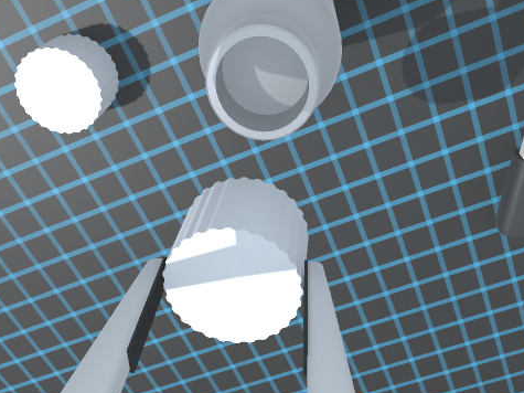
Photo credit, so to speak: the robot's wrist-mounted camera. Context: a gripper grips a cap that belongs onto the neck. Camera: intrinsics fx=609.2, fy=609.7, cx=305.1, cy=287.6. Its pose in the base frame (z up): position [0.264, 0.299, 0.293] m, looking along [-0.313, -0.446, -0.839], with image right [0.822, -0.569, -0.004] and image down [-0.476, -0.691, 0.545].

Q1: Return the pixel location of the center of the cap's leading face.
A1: (247, 233)

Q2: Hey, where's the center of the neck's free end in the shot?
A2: (262, 85)

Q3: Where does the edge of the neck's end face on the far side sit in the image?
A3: (252, 137)

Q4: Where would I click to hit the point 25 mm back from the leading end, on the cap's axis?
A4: (234, 281)

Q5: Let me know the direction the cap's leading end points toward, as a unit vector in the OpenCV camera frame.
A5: [0.06, -0.58, 0.82]

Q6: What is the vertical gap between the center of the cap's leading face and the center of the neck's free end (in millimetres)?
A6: 2.6 mm

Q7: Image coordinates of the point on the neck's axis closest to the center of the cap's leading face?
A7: (261, 88)

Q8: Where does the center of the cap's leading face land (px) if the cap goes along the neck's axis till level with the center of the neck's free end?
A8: (247, 229)

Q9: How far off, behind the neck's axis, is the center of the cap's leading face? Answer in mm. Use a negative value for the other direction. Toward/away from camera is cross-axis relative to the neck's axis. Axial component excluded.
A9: 42.8

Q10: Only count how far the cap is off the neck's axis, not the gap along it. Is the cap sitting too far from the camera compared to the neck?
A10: Yes

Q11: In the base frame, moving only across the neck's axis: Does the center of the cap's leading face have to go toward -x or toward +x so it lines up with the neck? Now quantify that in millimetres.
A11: +x, 29.1 mm

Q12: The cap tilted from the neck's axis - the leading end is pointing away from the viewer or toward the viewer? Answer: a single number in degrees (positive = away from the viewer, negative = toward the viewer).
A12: -2.8

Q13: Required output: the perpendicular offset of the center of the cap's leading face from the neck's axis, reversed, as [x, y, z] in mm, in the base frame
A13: [29.1, 31.6, 0.0]

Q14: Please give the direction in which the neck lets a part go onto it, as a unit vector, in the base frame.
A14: [0.00, 0.00, -1.00]

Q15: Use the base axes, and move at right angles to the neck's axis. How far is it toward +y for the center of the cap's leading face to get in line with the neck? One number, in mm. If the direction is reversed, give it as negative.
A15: 31.6

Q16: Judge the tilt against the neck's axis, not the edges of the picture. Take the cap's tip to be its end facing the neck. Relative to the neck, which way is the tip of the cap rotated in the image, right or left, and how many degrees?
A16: Right, 2.4 degrees

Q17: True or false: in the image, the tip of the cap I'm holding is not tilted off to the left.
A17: True
